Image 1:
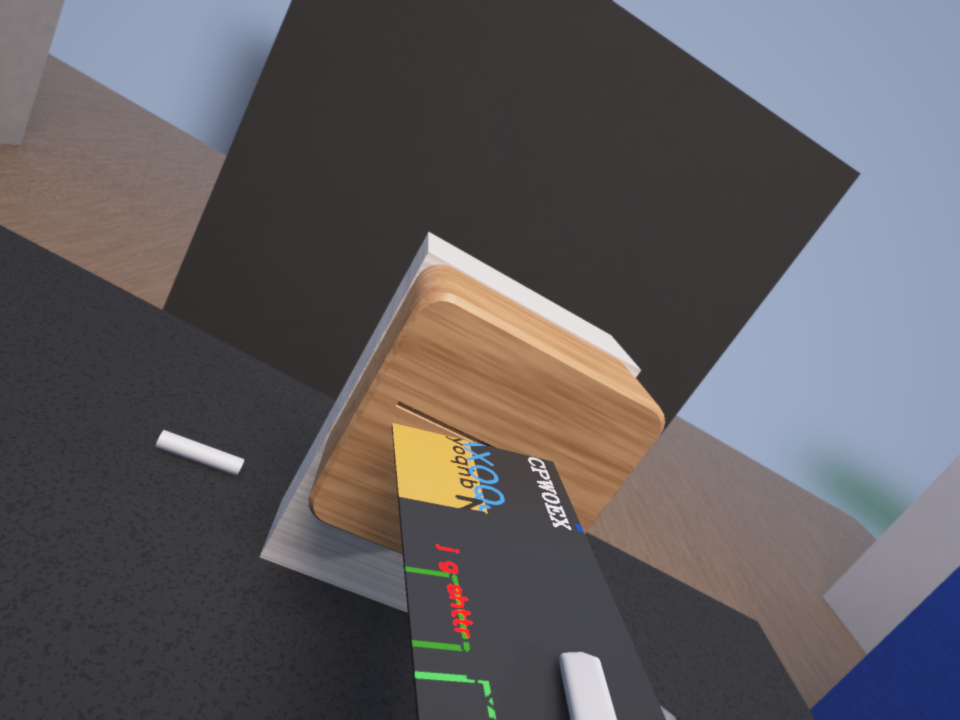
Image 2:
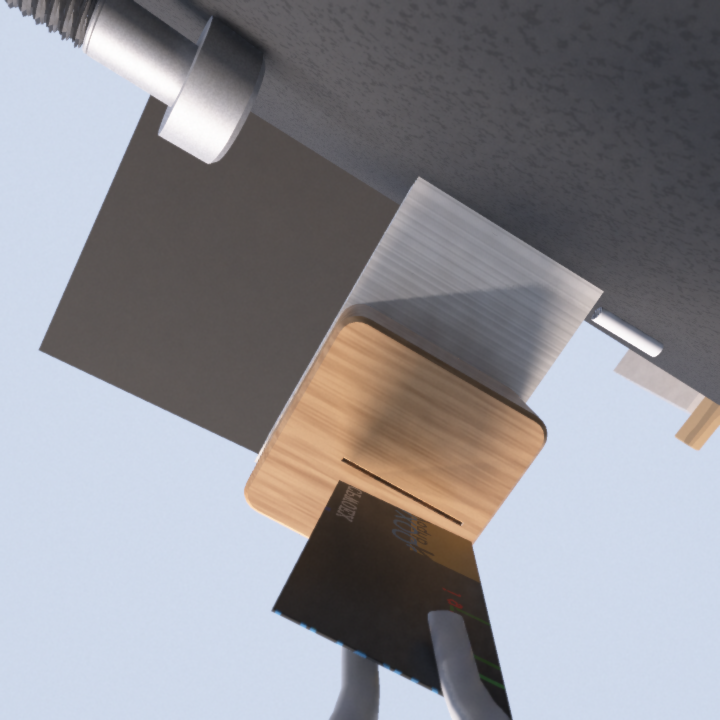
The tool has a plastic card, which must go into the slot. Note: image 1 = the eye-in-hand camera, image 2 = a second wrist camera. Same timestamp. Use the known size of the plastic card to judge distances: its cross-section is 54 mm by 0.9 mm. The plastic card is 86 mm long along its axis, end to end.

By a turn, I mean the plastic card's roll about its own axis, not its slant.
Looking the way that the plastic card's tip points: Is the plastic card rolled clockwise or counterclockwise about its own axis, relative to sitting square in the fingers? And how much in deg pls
25 degrees clockwise
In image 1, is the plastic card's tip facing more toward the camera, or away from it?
away
